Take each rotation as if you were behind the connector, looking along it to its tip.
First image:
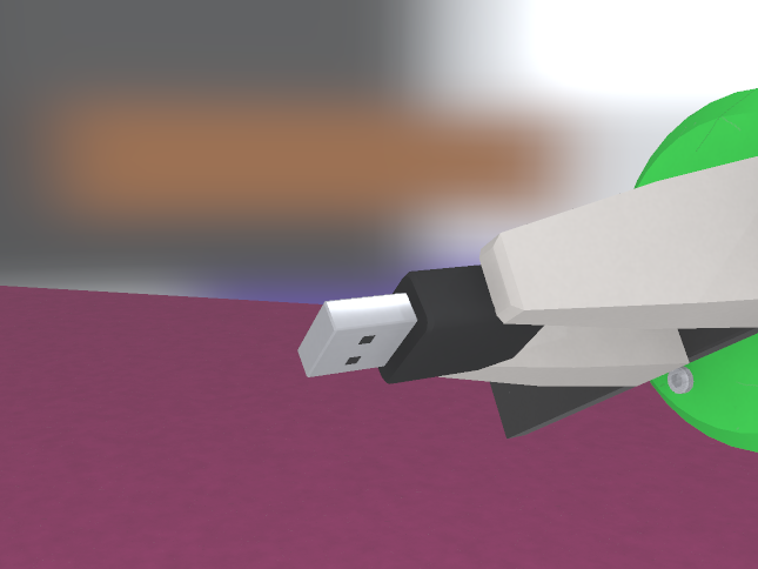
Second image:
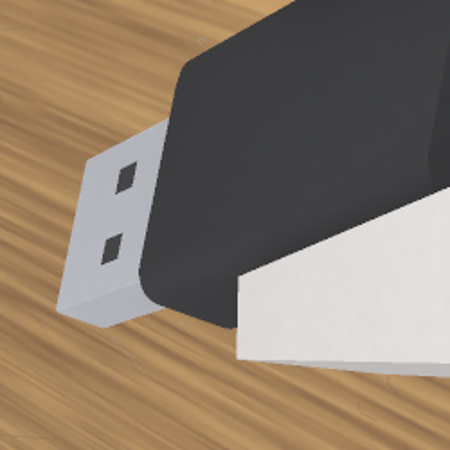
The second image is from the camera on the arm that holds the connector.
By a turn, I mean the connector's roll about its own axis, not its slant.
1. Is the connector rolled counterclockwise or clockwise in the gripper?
Clockwise
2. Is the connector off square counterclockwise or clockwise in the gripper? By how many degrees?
12 deg clockwise
